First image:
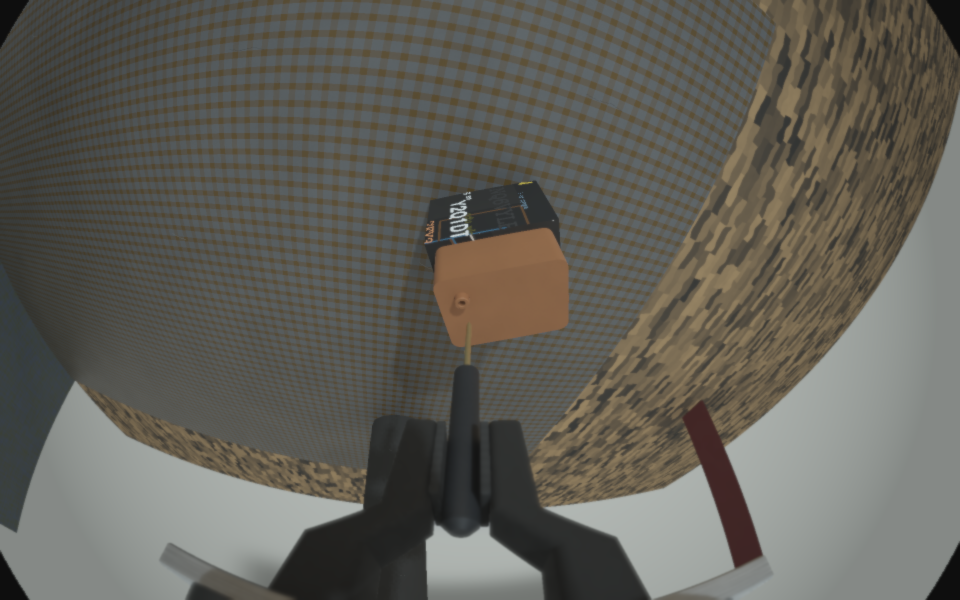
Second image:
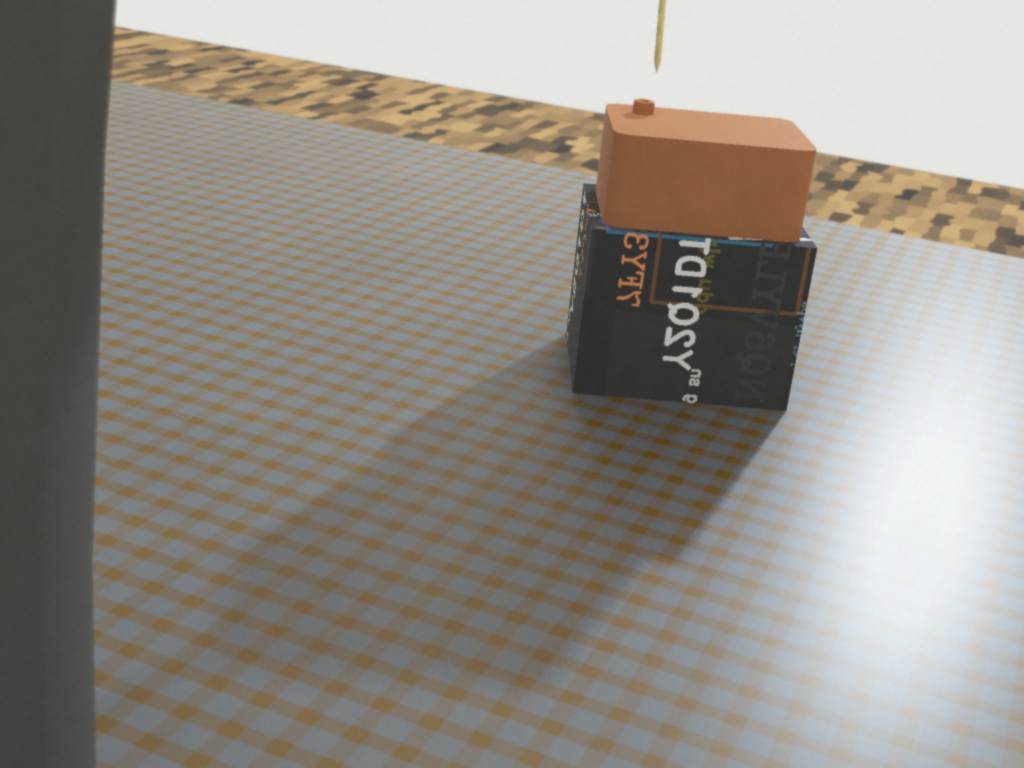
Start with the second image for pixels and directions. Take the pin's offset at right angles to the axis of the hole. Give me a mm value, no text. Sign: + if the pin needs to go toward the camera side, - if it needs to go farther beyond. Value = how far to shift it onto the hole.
-2.4

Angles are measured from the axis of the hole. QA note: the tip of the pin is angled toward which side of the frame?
Right

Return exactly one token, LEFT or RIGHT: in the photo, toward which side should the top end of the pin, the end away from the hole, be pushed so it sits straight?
RIGHT

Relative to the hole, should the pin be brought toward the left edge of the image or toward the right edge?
It should be brought toward the left edge.

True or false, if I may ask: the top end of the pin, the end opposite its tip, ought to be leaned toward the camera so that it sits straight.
True

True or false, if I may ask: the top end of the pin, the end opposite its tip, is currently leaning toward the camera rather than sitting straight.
False

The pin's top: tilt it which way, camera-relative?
Toward the camera.
